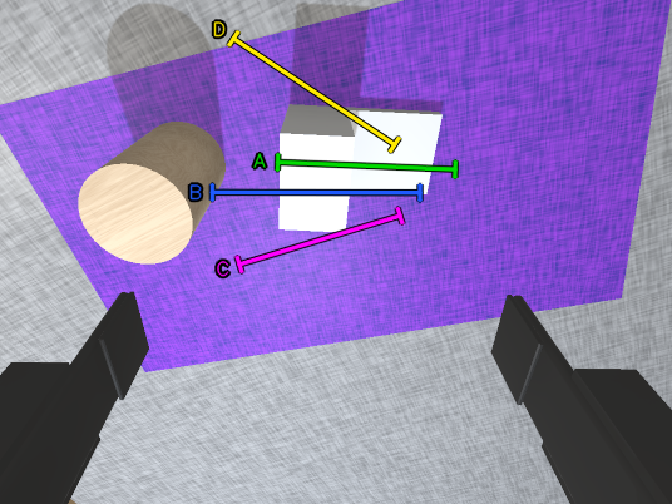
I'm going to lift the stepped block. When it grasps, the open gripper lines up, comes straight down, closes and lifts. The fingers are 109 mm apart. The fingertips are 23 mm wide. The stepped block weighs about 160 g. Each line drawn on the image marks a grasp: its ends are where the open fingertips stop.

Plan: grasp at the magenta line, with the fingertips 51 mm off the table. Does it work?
No.
